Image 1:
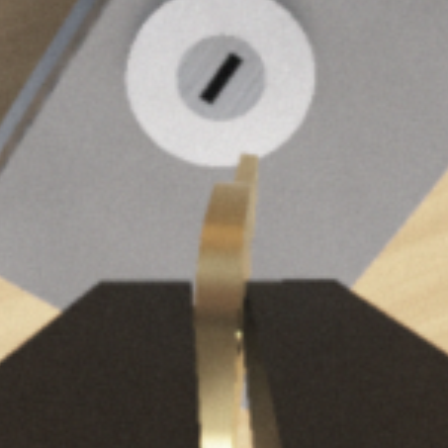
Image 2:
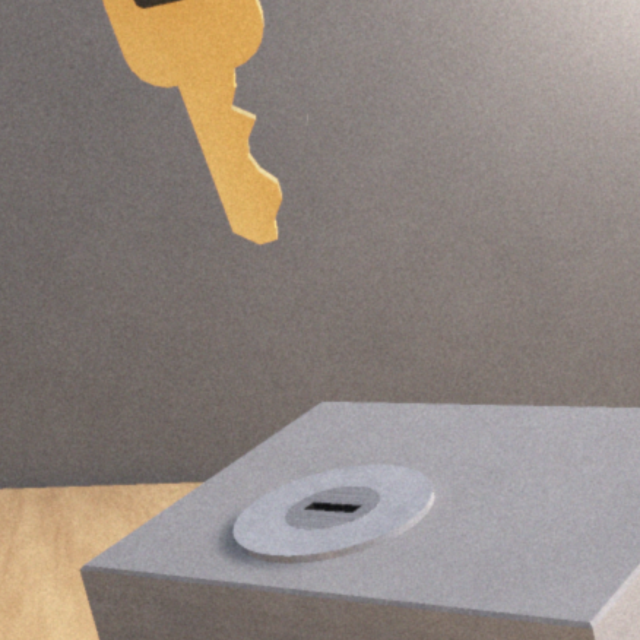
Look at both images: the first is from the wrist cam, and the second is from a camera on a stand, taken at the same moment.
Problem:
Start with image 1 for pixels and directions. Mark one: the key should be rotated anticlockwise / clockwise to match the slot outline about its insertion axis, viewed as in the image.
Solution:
clockwise

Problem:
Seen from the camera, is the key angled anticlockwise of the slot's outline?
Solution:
Yes

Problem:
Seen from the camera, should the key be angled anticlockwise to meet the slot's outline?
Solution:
No

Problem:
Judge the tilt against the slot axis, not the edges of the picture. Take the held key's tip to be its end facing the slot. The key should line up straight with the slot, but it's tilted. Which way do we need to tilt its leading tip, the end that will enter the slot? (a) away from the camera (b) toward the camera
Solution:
b

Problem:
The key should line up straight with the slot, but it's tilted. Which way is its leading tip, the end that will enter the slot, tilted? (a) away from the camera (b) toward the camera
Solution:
a

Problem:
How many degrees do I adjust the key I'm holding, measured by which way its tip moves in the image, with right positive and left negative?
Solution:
-7°

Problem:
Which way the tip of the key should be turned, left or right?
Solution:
It should be turned to the left.

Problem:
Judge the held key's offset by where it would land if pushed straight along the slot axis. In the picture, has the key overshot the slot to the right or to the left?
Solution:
It has overshot to the right.

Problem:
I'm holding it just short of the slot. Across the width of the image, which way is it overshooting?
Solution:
To the right.
